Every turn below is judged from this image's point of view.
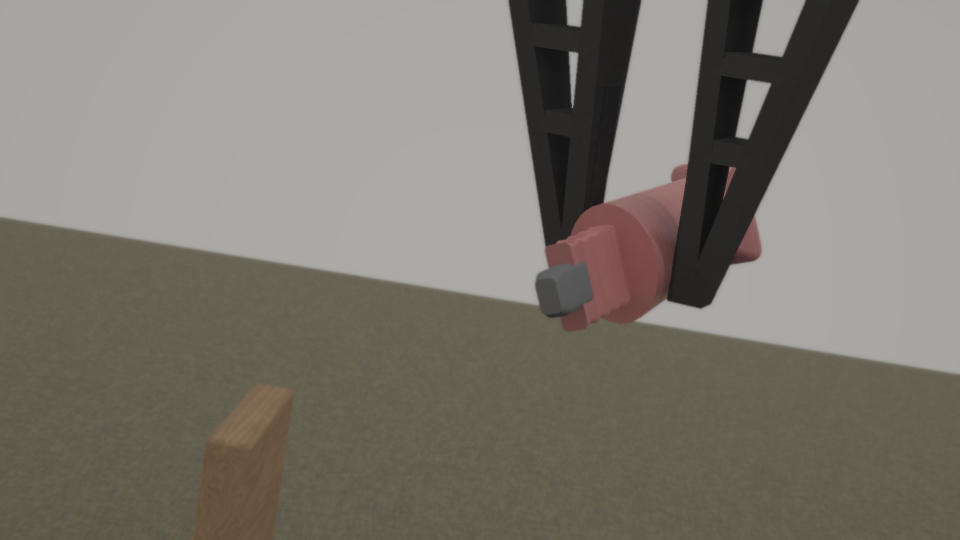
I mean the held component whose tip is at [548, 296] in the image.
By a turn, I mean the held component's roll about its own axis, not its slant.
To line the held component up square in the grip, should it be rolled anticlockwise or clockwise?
clockwise
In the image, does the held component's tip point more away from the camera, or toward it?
toward
